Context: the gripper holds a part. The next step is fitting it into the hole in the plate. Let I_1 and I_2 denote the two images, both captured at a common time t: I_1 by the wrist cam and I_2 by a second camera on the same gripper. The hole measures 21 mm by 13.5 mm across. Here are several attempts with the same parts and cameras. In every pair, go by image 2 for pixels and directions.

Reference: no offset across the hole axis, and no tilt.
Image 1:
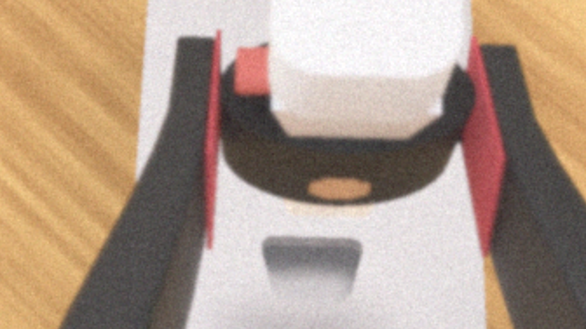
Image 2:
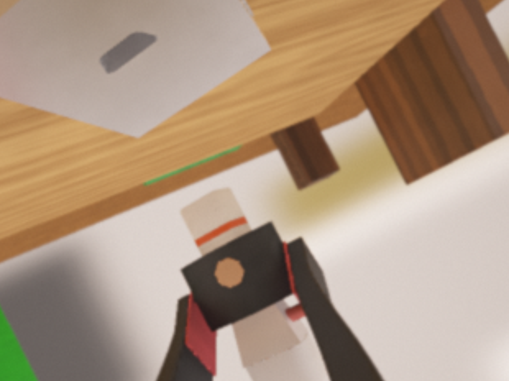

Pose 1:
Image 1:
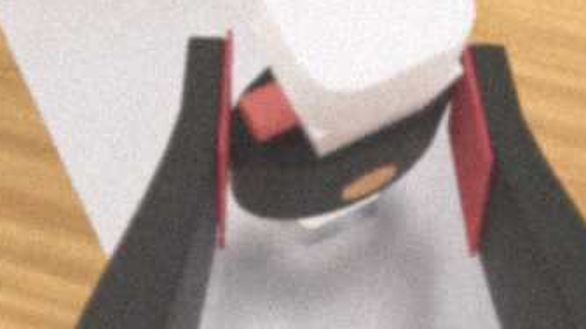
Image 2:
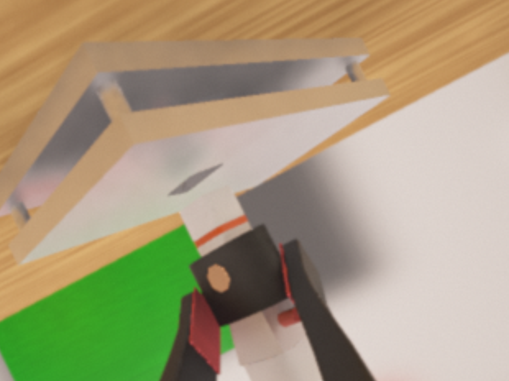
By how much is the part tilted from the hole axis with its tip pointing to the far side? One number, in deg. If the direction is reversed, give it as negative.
0

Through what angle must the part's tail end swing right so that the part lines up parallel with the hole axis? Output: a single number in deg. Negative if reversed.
0

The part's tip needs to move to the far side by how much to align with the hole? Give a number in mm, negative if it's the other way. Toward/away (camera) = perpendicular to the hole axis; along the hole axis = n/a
0.3
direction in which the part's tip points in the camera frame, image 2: [-0.45, -0.89, 0.00]

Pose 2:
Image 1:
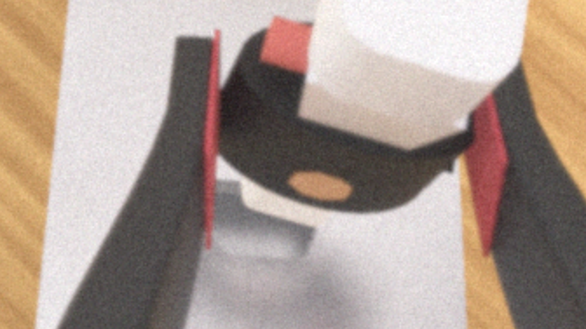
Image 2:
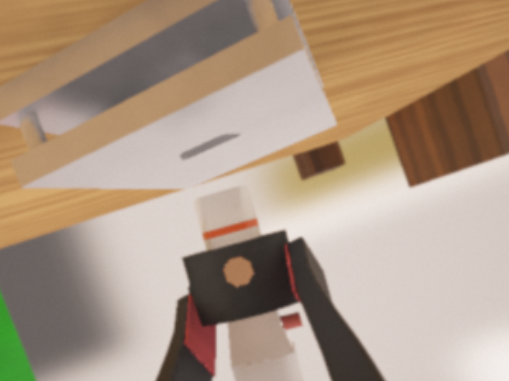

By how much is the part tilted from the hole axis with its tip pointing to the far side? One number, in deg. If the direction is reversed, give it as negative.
-1

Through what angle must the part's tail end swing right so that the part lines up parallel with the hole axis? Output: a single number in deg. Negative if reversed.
5

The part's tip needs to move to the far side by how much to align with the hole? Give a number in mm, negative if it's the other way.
-1.0
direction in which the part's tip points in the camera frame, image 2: [-0.27, -0.96, -0.10]

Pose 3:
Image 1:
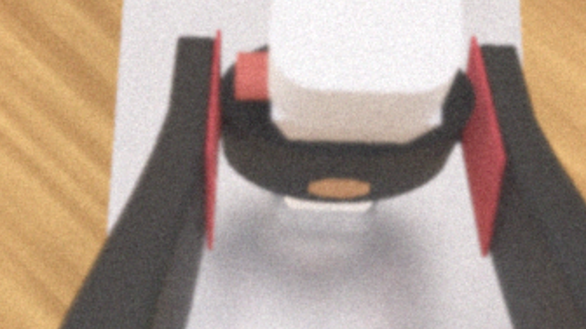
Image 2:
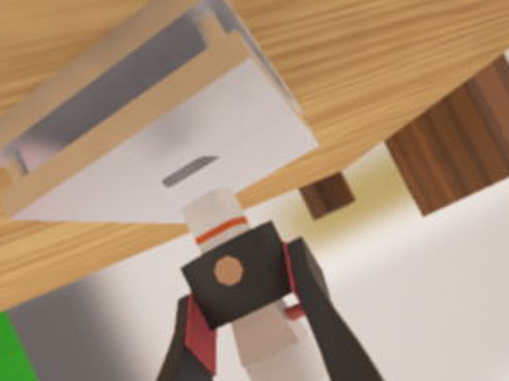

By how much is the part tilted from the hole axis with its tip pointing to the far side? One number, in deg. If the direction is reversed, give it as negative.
0

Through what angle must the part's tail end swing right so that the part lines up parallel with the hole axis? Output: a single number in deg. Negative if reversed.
0

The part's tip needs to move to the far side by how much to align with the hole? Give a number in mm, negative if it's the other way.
0.4
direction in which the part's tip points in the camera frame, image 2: [-0.44, -0.90, 0.04]

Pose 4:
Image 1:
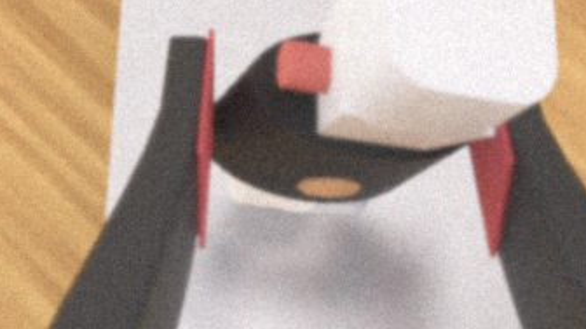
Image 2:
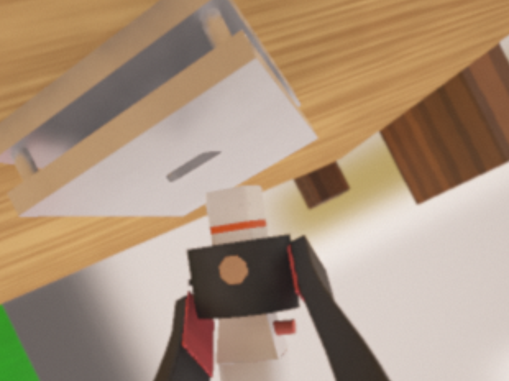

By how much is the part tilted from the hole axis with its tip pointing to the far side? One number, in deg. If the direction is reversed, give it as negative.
-4

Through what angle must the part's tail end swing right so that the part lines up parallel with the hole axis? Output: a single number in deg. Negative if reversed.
19

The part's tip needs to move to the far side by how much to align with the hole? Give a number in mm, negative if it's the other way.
6.8
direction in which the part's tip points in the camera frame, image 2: [-0.15, -0.99, -0.08]
